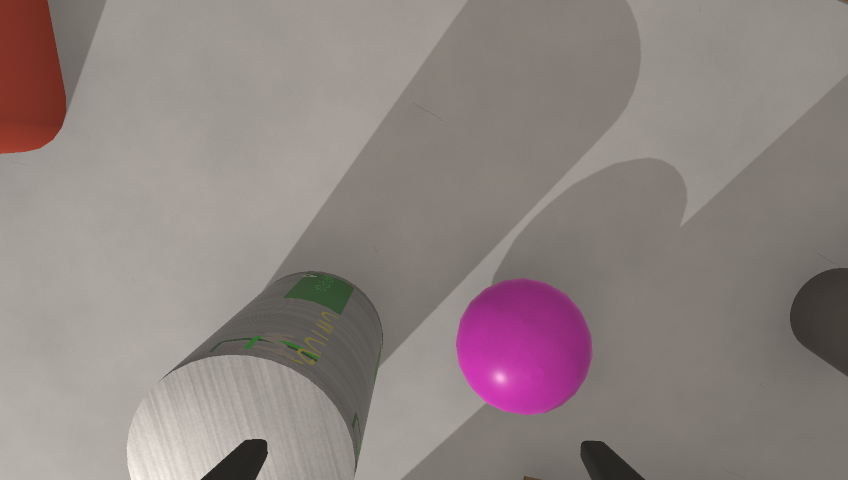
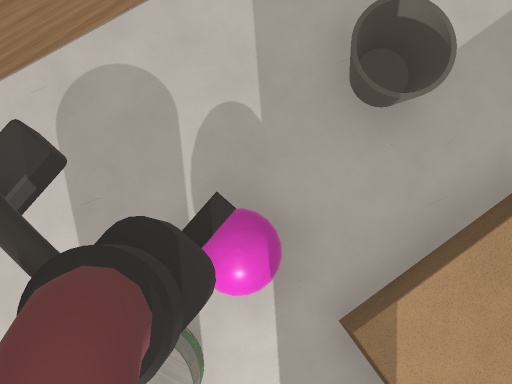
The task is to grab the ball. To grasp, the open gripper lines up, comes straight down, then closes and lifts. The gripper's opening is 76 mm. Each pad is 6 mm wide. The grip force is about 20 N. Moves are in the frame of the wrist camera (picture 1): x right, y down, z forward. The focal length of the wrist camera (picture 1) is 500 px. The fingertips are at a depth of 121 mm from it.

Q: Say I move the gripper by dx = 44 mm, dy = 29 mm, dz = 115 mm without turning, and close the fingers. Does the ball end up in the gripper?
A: No.
